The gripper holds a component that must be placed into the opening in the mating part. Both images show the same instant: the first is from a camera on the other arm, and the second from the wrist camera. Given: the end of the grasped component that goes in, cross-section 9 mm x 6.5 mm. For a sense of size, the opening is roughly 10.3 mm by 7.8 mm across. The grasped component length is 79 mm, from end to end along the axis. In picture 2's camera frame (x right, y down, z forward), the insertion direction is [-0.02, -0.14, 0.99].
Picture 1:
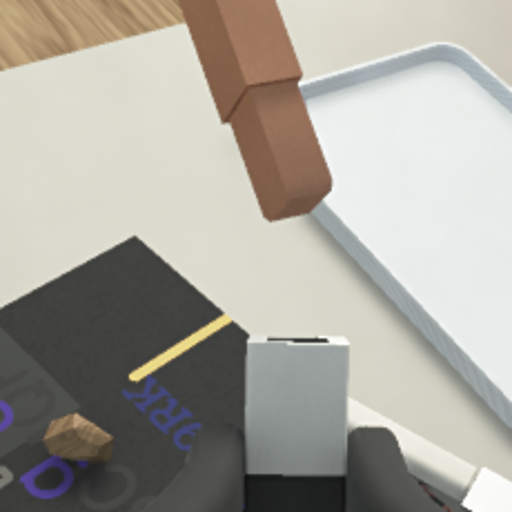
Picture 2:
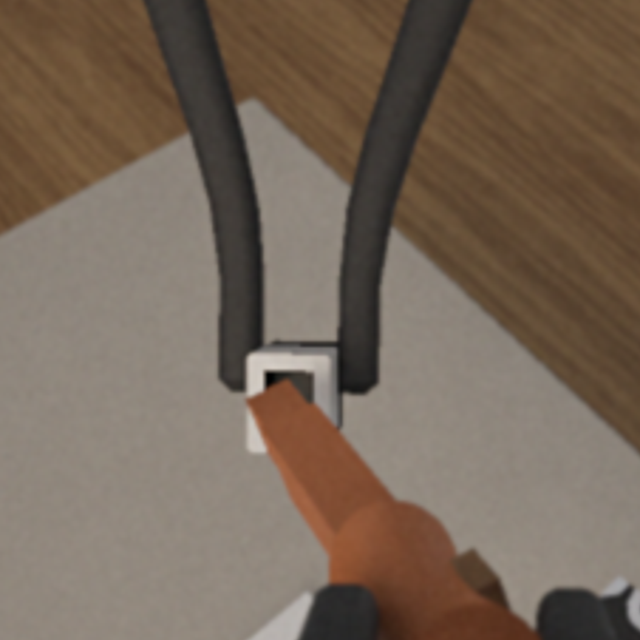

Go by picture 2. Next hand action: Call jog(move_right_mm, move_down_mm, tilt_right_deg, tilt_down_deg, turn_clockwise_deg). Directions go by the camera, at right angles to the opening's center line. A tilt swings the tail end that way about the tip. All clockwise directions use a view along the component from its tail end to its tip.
jog(-0.1, 0.6, -20, -12, 22)
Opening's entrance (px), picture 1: [298, 339]
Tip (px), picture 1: [300, 206]
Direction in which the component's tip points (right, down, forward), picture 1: [0.33, 0.93, -0.16]
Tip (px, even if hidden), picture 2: [275, 414]
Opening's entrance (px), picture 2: [288, 404]
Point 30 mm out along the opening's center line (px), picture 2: [262, 431]
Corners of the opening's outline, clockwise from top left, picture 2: [262, 369], [314, 370], [314, 438], [262, 437]
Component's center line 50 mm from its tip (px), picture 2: [384, 561]
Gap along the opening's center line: 1.67 cm
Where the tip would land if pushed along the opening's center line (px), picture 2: [289, 400]
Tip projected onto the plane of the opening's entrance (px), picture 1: [297, 340]

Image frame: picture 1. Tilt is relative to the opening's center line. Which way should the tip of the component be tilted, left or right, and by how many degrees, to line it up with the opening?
Left, 21 degrees

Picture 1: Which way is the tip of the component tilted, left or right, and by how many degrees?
Right, 21 degrees
